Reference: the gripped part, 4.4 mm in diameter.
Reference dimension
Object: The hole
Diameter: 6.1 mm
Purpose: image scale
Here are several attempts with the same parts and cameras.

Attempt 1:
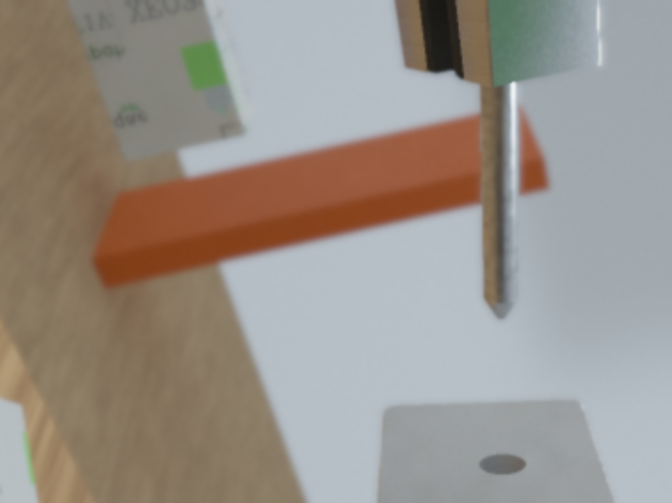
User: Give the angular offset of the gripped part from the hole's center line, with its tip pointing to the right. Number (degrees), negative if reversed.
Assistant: 0

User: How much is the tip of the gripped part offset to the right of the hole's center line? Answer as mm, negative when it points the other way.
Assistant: 0.0

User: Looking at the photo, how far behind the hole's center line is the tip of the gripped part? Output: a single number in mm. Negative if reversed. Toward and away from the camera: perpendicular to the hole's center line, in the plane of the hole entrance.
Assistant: 0.0

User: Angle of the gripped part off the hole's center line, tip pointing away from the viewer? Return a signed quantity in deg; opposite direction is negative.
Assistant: 0
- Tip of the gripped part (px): (501, 318)
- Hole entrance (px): (502, 464)

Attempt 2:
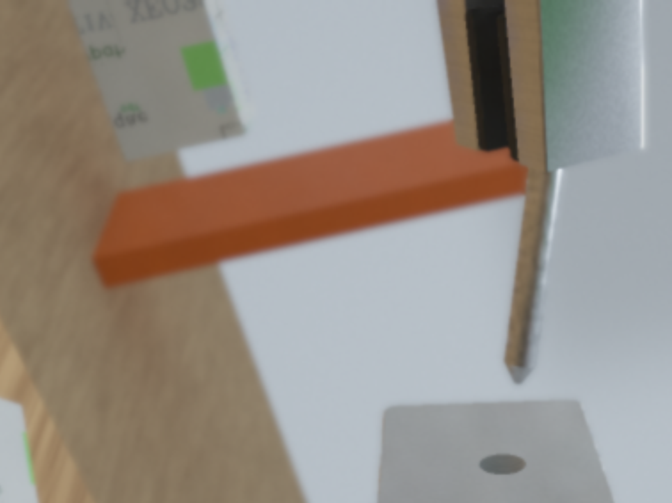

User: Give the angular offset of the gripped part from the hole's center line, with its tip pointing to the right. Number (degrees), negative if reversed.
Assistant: -8

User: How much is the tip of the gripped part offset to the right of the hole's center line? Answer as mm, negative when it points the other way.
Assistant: 2.0

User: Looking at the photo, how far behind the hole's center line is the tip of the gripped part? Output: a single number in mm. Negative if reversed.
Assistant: 2.0

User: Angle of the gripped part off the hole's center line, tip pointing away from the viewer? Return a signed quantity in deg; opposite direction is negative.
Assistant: -10
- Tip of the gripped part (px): (517, 383)
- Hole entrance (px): (502, 464)

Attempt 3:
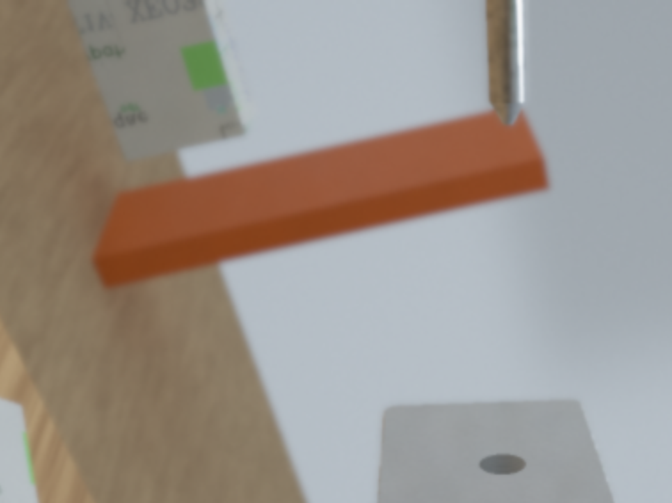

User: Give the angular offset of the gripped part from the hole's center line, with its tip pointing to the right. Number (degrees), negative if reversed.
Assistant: 1

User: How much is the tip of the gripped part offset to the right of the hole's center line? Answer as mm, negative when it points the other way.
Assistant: 1.0

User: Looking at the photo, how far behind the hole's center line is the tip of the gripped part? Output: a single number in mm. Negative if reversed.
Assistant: 1.5

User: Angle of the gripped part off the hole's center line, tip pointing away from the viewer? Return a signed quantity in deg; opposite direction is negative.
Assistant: -2
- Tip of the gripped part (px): (508, 124)
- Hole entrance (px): (502, 464)

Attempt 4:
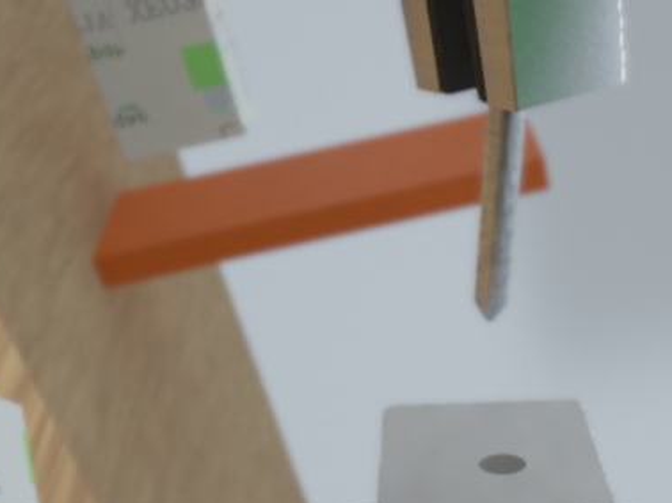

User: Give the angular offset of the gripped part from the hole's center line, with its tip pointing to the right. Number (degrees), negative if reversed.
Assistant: -5

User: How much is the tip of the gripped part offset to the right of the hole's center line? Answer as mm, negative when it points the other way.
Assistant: -1.5

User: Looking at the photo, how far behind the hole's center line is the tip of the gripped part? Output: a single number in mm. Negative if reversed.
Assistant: 3.9

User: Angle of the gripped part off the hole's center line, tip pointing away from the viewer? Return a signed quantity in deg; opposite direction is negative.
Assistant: 8
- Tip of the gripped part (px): (489, 319)
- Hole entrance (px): (502, 464)

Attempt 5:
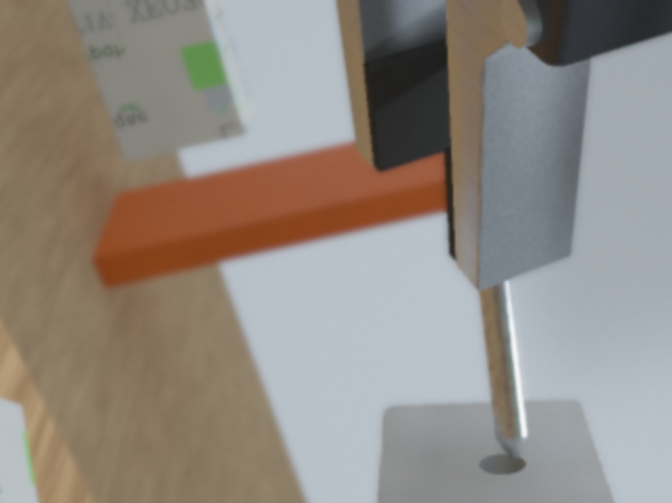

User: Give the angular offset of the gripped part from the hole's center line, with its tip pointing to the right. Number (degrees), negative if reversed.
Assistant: 6

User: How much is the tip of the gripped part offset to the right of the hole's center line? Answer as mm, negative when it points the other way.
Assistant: 1.5

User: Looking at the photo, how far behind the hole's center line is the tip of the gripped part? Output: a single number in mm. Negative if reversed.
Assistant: 1.0

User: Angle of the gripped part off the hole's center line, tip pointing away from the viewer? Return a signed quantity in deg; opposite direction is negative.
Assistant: -24
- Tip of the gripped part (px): (514, 457)
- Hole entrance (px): (502, 464)

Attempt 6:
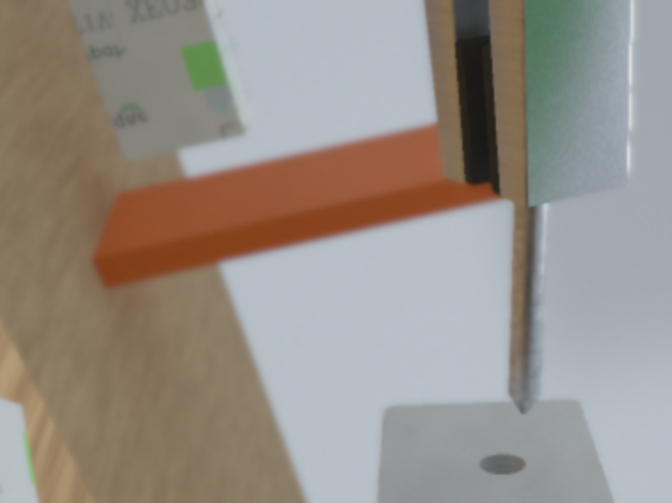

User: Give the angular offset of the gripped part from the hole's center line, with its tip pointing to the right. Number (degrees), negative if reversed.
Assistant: -2

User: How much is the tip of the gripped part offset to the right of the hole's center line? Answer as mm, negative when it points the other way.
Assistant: 2.8

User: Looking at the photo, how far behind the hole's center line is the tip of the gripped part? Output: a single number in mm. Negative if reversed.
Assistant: 1.5

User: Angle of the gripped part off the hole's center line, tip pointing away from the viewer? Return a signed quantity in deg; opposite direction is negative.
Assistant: -1
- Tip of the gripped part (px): (524, 412)
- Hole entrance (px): (502, 464)

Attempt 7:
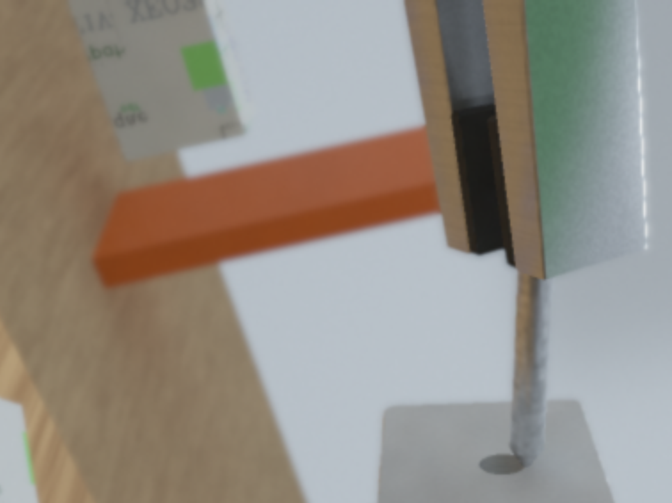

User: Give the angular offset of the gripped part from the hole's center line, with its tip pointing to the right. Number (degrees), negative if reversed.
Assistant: -2

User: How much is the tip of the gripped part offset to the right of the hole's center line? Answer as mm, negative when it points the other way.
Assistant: 3.0

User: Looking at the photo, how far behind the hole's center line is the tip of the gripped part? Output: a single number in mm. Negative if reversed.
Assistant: -0.7

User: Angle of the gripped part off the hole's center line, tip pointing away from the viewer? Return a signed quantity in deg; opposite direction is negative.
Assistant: 4
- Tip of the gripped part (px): (525, 465)
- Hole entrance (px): (502, 464)
